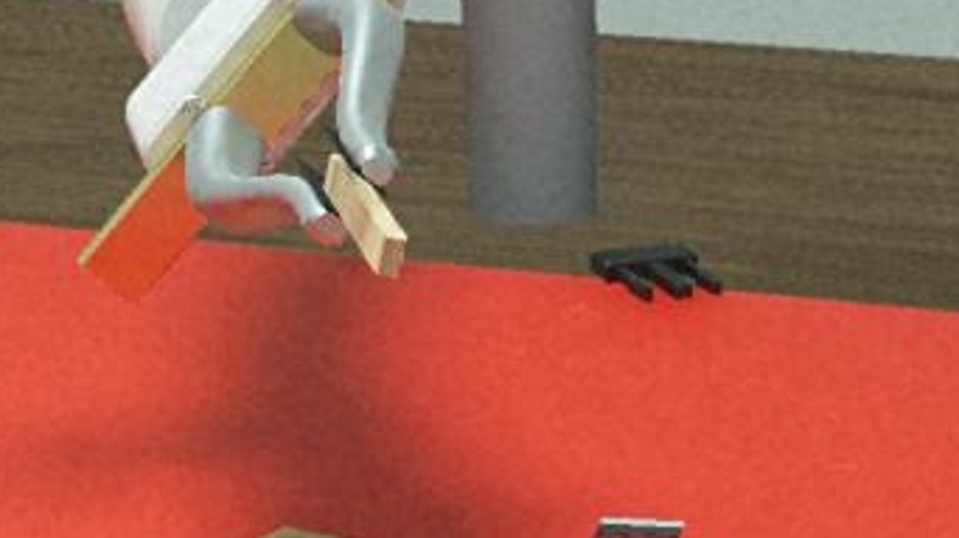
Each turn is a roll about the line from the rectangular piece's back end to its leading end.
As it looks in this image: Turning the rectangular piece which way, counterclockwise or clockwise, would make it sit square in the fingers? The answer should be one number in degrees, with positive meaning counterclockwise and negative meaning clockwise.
-28.6
